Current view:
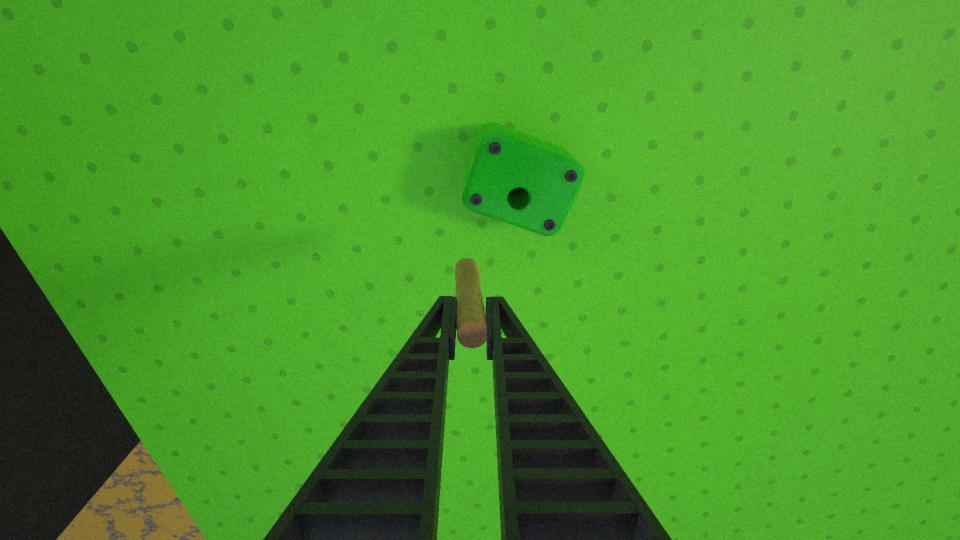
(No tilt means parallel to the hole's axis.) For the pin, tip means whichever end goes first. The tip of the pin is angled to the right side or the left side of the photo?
It is angled to the left side.
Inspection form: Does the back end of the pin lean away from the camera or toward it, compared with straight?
The back end leans 2° toward the camera.
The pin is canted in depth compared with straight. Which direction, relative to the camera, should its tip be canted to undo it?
Toward the camera
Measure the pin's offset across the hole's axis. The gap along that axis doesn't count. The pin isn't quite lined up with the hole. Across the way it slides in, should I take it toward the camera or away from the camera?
toward
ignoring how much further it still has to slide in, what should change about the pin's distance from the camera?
make it closer
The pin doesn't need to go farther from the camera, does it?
No, it doesn't.
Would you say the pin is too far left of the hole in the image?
Yes
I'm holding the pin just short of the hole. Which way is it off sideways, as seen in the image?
Left.
